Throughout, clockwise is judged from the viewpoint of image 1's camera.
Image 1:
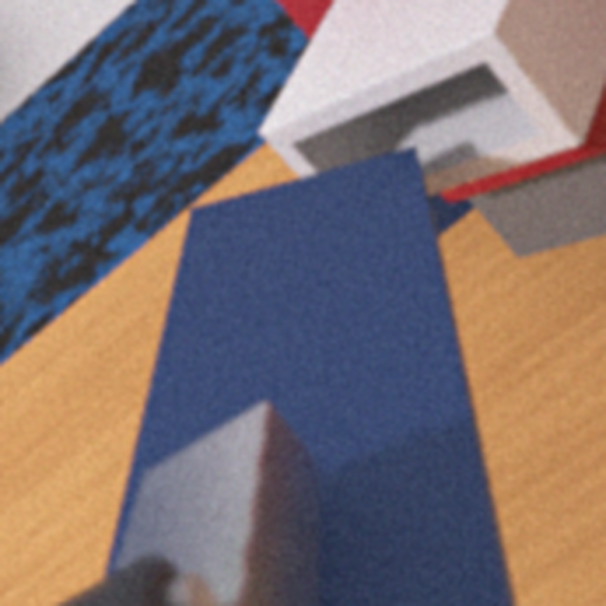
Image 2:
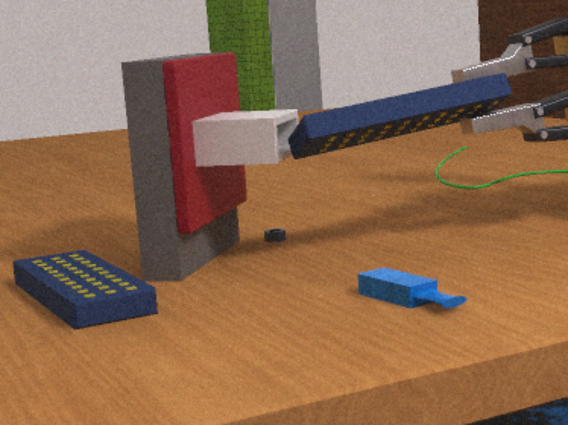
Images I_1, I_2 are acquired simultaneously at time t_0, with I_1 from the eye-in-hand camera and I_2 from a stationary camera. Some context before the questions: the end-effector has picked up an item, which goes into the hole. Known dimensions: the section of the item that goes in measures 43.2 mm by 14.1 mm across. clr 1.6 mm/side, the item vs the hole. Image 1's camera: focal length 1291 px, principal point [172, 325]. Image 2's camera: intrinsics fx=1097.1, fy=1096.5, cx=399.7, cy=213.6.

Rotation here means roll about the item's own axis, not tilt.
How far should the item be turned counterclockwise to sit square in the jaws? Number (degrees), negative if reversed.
+18.9
